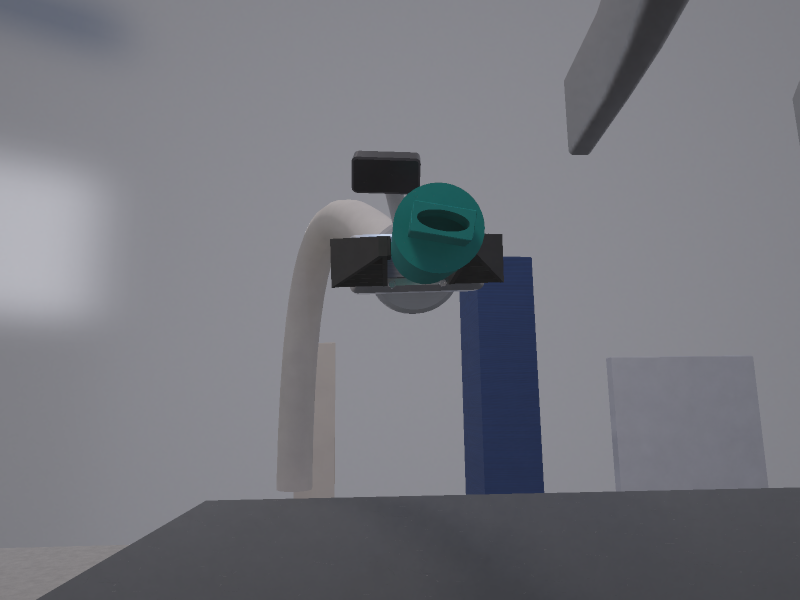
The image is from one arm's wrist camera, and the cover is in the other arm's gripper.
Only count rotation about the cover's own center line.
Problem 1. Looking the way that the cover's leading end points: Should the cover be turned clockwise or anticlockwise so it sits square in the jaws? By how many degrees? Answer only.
11 degrees clockwise
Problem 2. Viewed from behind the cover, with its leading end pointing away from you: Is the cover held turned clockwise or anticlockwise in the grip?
Anticlockwise
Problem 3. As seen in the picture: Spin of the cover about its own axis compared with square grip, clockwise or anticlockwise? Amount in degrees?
11 degrees clockwise
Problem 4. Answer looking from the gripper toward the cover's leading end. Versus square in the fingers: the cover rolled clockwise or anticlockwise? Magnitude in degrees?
11 degrees anticlockwise
